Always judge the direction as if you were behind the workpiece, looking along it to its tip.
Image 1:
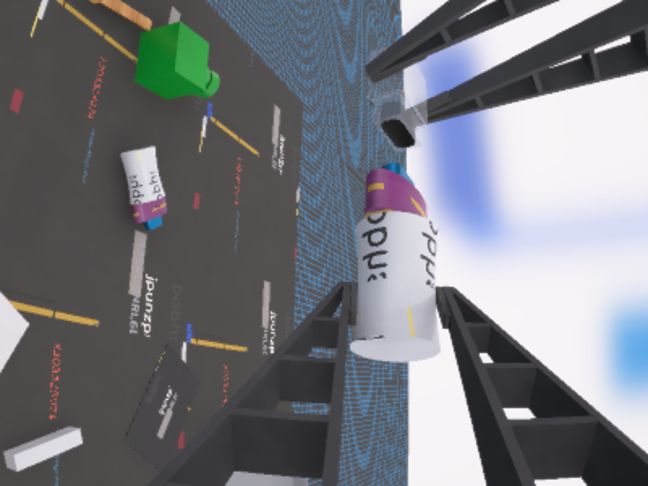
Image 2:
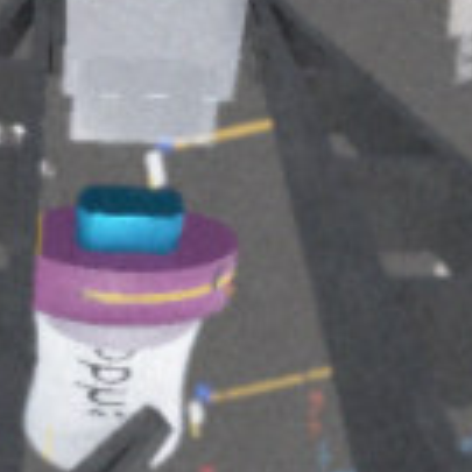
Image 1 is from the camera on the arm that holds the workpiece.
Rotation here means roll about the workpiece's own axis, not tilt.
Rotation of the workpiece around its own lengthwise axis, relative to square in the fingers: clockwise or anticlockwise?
Anticlockwise
